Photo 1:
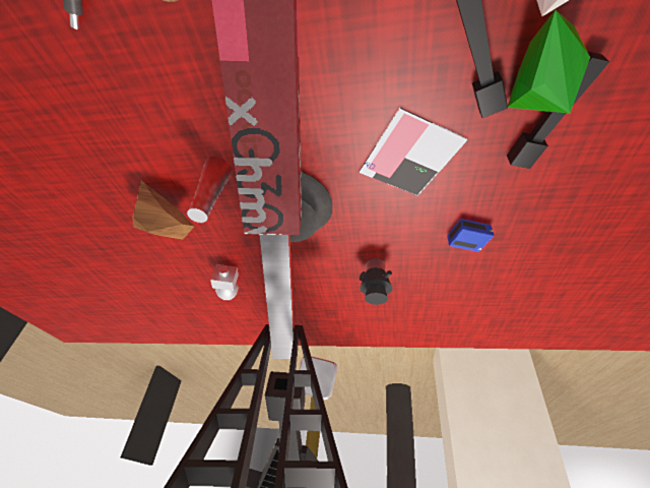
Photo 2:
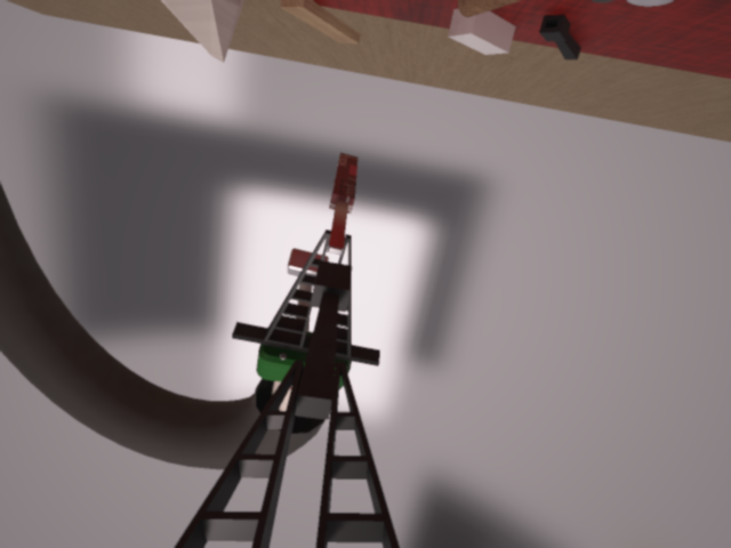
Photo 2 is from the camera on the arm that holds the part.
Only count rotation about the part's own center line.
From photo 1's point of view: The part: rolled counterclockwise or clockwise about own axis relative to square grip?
Counterclockwise

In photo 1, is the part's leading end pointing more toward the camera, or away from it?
Toward
